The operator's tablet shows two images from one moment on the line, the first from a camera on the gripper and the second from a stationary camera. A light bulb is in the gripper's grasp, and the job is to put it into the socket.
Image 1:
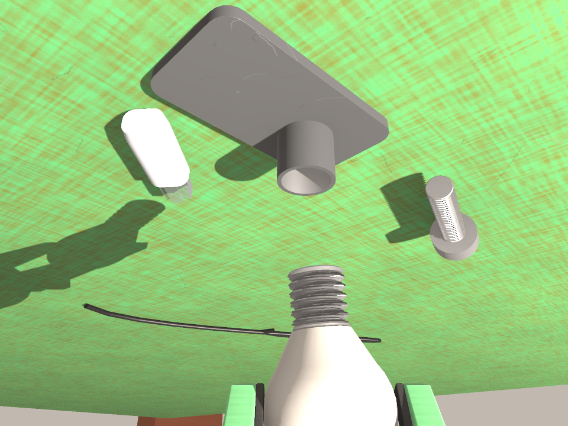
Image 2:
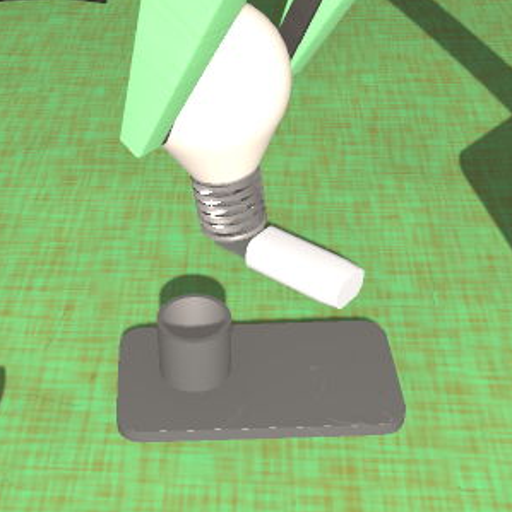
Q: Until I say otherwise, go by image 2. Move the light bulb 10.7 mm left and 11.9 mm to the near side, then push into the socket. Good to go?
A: Not yet. That move goes the wrong way. Swing the light bulb's back end 8 degrees right, pivoting on its leading end. Move the light bulb 10.7 mm left and 11.9 mm to the far side. Then guide it straight in.
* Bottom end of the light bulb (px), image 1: (315, 271)
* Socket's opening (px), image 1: (306, 181)
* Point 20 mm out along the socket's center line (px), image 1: (307, 231)
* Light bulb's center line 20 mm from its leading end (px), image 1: (322, 341)
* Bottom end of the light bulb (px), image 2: (233, 223)
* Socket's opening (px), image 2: (194, 317)
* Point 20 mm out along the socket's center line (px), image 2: (192, 261)
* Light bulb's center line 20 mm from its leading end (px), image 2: (222, 152)
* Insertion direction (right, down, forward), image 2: [0.04, 0.74, 0.67]
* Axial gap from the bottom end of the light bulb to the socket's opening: 40.7 mm
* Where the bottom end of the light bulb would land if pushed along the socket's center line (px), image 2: (232, 345)
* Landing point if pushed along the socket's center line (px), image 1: (311, 156)
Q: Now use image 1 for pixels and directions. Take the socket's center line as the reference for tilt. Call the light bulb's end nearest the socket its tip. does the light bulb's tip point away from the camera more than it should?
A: no
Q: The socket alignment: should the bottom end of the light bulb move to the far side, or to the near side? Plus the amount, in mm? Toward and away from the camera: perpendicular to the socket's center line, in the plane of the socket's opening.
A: Far side, 15.9 mm
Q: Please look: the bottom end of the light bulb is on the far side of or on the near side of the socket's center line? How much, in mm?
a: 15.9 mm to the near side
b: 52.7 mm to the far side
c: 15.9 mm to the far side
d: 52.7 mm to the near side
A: a
